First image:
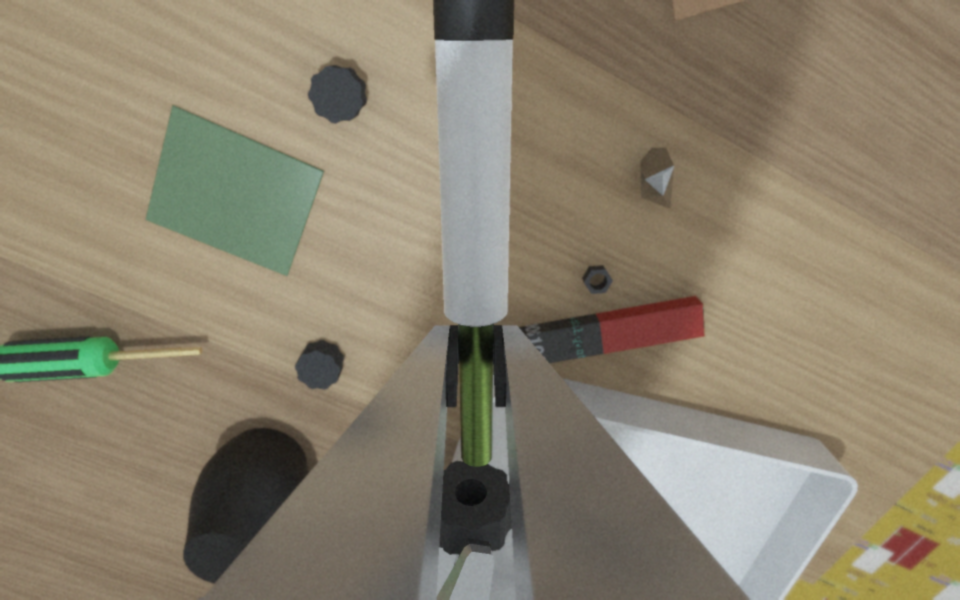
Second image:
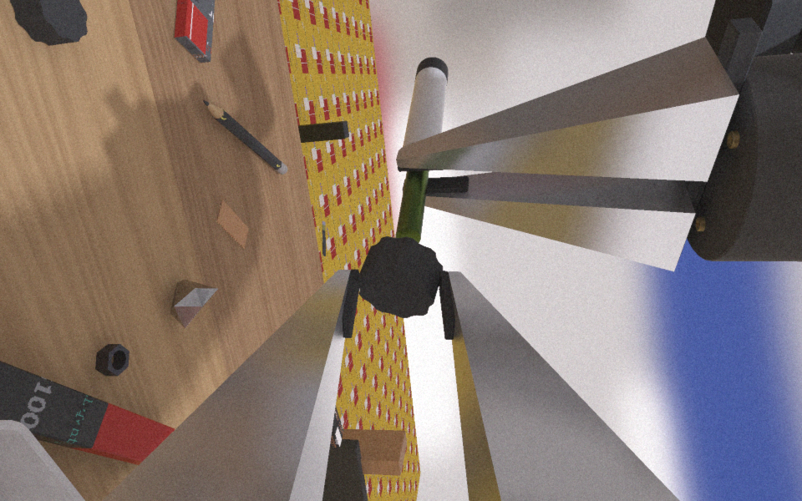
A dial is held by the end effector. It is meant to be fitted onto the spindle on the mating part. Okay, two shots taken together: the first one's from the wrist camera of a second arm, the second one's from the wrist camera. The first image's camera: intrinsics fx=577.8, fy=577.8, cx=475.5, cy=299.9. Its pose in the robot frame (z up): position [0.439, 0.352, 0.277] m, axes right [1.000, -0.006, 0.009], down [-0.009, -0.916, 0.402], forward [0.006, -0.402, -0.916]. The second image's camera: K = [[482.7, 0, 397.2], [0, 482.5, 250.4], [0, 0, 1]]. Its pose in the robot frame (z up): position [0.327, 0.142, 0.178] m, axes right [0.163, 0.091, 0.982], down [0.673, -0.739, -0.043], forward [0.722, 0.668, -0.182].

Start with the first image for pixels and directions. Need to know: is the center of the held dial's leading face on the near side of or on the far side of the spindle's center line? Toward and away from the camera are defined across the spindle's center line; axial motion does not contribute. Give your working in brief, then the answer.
The first image: leading end at (470, 492), spindle at (476, 455)
The second image: leading end at (405, 261), spindle at (408, 237)
Let g be the gap along the axis, d the offset away from the first image's camera, and s the offset to the right in the first image
s ≈ -1.7 mm
In the first image it looks 9.7 mm out along the axis: 0.76 g - 0.65 d = 9.7
In the second image it looks 0.4 mm across the axis (right is positive): -0.97 d + 0.25 s = 0.4
Solving: g = 12.0 mm, d = -0.9 mm
=> Near side
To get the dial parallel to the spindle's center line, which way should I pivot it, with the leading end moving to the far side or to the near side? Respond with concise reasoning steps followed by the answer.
Leading end at (470, 492)
10 mm back along its center line: (471, 514)
If it were straight, that would be at (471, 519)
The difference has a component of 4.3 px to the far side
At about 2.71 px/mm, that's 4.3 / 2.71 = 1.6 mm
Its tail end leans asin(1.6 / 10) = 9° that way, so its leading end points to the near side
=> Far side
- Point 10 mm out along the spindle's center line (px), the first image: (476, 484)
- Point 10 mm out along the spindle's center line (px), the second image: (404, 260)
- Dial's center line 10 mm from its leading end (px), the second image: (397, 286)
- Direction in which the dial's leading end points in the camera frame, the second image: [0.27, -0.74, 0.62]
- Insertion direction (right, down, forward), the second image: [0.12, -0.74, 0.66]
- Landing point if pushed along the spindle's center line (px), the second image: (409, 233)
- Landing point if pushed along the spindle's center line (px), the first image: (470, 457)
